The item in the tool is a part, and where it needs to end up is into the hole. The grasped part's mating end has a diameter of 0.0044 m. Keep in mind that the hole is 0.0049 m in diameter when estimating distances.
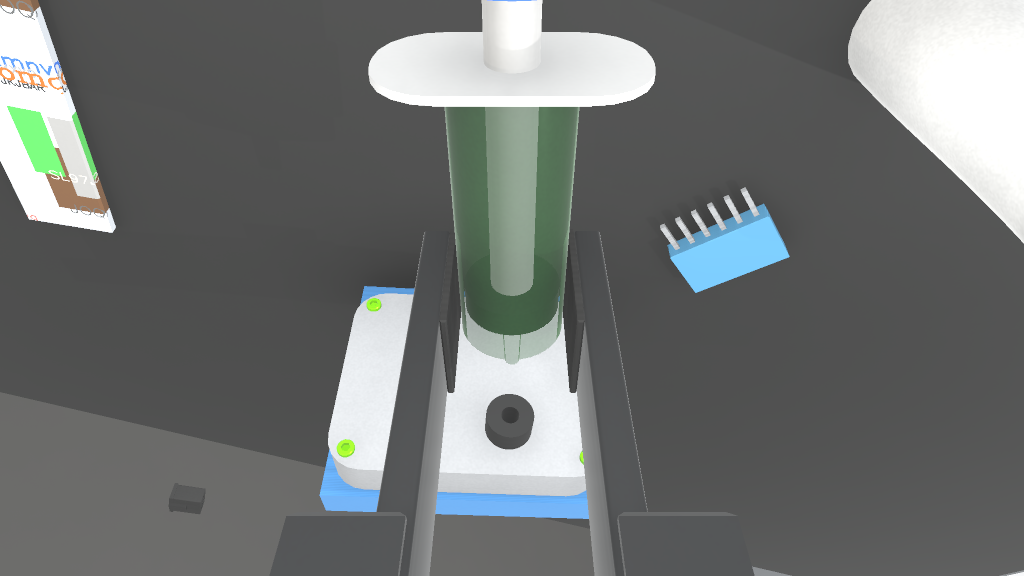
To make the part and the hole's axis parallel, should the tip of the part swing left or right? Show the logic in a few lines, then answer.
Tip at (512, 358)
50 mm back along its center line: (512, 185)
If it were straight, that would be at (533, 205)
The difference has a component of 24.3 px left
At about 5.43 px/mm, that's 24.3 / 5.43 = 4.5 mm
Its back end leans asin(4.5 / 50) = 5° that way, so its tip points right
Final answer: left

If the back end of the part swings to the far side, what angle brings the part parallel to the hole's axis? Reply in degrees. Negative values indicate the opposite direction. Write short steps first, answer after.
If it were straight, the part would be seen about 34° from end-on
It's seen about 40° from end-on
Its back end leans 40 - 34 = 6° to the far side, so its tip points to the near side
Final answer: -6

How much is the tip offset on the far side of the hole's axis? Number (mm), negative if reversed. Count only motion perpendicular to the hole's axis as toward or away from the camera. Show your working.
Tip at (512, 358), hole at (510, 415)
Gap along the axis ≈ 22.4 mm
Pushed straight in, it lands at (505, 404)
Its miss has a component of 9.6 px to the far side
Scale that way ≈ 3.29 px/mm
Offset = 9.6 / 3.29 = 2.9 mm
Final answer: 2.9

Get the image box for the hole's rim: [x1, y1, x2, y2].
[501, 406, 519, 423]

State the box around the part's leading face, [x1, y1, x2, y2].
[504, 353, 519, 364]

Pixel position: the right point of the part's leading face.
(519, 359)

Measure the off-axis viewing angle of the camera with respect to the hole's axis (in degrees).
29 deg

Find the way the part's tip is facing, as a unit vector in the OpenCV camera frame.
[0.00, 0.73, 0.68]
